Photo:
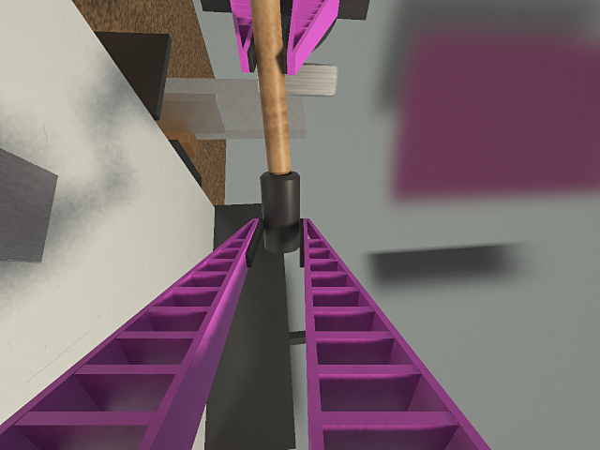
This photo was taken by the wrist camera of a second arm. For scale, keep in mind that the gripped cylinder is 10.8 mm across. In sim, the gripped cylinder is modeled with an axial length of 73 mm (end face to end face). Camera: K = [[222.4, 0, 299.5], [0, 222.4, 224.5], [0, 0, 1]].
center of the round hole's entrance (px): [281, 173]
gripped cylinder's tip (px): [279, 173]
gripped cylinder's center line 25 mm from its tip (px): [274, 114]
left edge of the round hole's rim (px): [269, 173]
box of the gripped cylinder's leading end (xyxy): [270, 171, 288, 174]
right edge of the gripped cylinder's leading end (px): [288, 172]
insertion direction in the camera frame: [0.00, 0.92, 0.40]
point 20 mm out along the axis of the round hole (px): [279, 128]
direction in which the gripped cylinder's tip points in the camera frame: [0.05, 0.92, 0.39]
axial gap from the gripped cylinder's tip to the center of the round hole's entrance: 0.4 mm
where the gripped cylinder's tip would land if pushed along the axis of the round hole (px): [279, 173]
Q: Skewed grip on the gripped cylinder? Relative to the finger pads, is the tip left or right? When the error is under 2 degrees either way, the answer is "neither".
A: right
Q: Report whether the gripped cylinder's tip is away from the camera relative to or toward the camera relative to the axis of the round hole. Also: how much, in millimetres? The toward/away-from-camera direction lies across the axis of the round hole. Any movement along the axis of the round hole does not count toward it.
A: Hard to tell from this view: probably between 3.0 mm toward and 8.0 mm away. A closer look or another angle would help.
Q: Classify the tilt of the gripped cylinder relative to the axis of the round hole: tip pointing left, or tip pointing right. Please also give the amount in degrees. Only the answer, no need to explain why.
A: 3 degrees right
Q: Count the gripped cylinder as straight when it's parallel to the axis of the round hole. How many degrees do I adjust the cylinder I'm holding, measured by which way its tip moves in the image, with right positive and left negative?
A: -3°
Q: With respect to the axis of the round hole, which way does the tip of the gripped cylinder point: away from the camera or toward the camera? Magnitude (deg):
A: 0 degrees
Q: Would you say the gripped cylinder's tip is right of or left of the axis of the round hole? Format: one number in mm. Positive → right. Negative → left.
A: -0.5
